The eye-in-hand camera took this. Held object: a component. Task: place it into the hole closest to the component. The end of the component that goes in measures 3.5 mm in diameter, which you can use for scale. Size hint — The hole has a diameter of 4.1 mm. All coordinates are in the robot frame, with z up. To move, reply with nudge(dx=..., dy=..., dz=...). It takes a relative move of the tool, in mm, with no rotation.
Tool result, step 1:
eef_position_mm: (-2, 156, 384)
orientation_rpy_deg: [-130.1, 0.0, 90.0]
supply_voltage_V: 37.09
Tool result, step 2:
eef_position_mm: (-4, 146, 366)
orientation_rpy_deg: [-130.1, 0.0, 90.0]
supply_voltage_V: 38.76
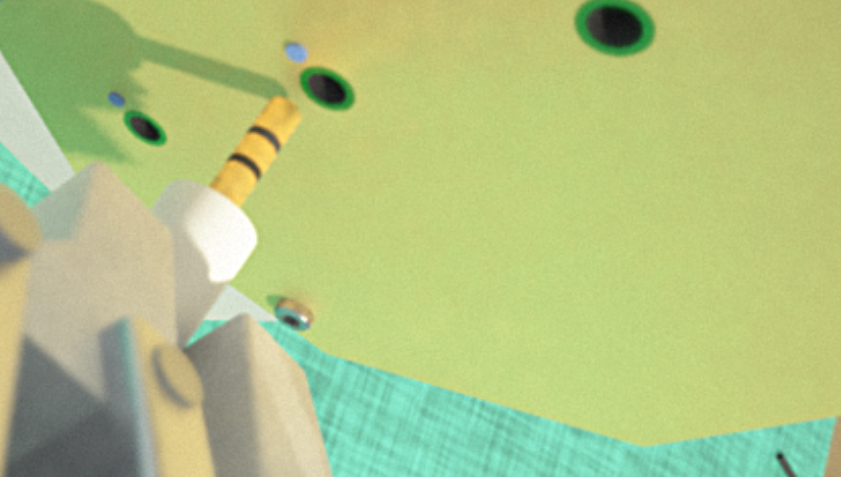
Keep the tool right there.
nudge(dx=0, dy=0, dz=0)

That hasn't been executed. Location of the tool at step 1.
(-2, 156, 384)

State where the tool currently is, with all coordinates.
(-4, 146, 366)
